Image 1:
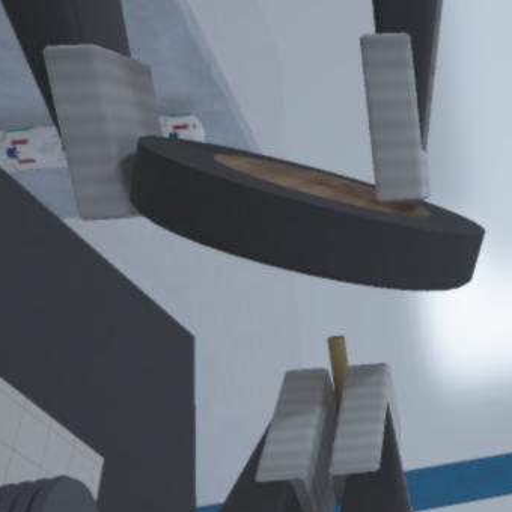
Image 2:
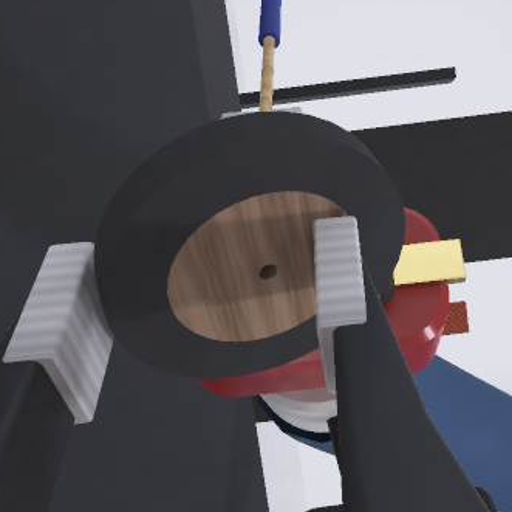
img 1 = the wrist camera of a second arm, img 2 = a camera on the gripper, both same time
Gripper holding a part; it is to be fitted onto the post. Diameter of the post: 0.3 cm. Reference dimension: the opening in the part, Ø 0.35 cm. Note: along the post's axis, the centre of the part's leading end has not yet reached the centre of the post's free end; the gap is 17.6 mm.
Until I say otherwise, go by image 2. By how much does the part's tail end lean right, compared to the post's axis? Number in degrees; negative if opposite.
19.3
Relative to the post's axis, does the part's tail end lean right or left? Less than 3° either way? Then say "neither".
Right
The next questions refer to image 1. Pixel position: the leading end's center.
(316, 239)
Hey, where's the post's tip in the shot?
(335, 337)
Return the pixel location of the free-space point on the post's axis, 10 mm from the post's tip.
(328, 282)
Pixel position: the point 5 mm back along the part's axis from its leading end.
(322, 211)
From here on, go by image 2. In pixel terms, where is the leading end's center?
(252, 238)
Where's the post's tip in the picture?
(261, 180)
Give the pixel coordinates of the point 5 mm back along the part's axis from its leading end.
(260, 255)
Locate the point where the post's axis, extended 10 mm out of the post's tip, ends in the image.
(260, 212)
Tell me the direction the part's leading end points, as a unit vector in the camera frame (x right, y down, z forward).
[-0.45, -0.60, 0.66]
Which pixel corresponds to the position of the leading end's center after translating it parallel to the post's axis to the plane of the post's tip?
(256, 181)
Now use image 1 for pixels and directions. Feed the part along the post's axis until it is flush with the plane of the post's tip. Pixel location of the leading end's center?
(329, 338)
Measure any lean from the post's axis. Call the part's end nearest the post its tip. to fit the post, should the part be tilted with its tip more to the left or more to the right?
right
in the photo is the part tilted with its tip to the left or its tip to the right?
left
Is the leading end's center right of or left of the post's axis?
Left
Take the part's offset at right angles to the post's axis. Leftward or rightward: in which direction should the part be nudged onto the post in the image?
Rightward
